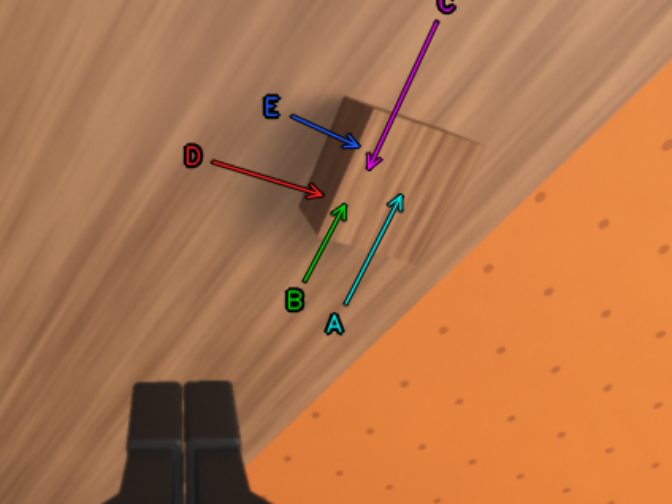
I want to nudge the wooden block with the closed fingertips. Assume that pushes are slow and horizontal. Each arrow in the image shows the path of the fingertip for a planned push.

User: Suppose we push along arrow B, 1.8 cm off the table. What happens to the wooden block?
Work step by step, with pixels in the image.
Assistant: The push goes from (304, 281) to (344, 205).
In the image, it goes mostly up.
The center of mass is at (382, 180).
The push's line passes left of the center of mass.
Pushing up, left of the center of mass, turns it clockwise.
Answer: It slides, and turns clockwise by about 15° (seen from above).
